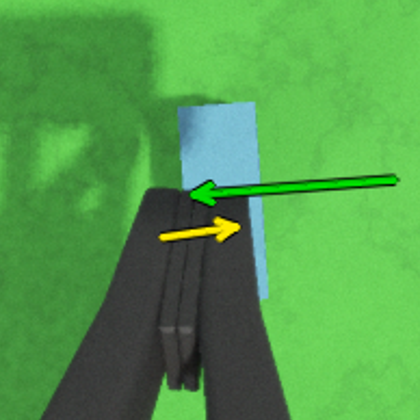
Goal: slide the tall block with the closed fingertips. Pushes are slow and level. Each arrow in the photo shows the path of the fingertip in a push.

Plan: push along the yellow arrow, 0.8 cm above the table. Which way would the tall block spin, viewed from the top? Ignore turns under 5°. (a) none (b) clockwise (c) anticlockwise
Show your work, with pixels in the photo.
The push goes from (162, 237) to (235, 226).
In the photo, it goes mostly right.
The center of mass is at (230, 188). Projected to the push's height, it's at (235, 179).
The push's line passes below the center of mass.
Pushing right, below the center of mass, turns it counterclockwise.
Answer: c
